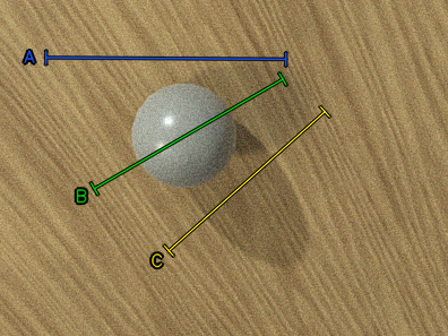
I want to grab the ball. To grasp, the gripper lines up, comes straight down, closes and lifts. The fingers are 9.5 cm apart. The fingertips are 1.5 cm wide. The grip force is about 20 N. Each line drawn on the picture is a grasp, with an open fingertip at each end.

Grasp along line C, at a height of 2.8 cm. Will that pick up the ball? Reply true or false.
false
